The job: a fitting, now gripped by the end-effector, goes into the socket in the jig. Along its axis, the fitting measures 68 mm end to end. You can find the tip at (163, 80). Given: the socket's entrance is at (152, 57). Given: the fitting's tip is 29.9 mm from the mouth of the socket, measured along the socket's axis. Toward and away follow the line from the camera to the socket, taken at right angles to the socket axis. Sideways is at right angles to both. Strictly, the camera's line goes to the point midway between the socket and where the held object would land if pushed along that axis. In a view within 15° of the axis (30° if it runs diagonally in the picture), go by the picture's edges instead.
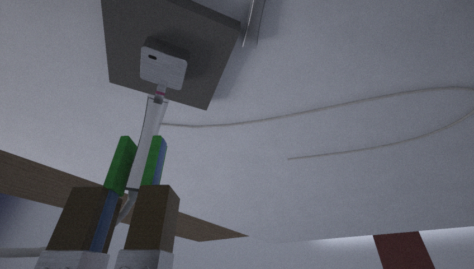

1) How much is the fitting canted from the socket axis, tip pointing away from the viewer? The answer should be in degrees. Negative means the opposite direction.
-26
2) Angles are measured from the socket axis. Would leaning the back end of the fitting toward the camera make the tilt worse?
No
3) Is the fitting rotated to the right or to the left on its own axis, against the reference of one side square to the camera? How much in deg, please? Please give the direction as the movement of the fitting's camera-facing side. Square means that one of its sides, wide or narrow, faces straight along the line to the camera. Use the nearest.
Hard to tell from this view: somewhere between 19° left and 23° right. I'd look again from closer, or from another side.
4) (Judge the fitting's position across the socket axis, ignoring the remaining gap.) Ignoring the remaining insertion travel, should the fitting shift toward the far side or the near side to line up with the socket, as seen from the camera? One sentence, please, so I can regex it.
It should shift toward the far side.
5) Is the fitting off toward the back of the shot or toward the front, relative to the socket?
Toward the front
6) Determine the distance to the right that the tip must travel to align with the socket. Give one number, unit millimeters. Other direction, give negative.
-11.8
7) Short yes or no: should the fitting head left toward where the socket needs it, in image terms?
Yes
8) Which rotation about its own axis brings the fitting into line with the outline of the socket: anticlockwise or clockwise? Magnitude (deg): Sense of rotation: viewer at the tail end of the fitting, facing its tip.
Hard to tell from this view: somewhere between 7° clockwise and 34° anticlockwise. I'd look again from closer, or from another side.
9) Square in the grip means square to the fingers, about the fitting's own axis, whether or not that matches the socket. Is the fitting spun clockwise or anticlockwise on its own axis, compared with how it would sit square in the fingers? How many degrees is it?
Hard to tell from this view: somewhere between 31° clockwise and 10° anticlockwise. I'd look again from closer, or from another side.
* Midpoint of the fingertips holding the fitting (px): (145, 141)
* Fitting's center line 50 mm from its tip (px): (143, 158)
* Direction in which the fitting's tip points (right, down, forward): [0.18, -0.97, 0.18]
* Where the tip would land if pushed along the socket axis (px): (173, 53)
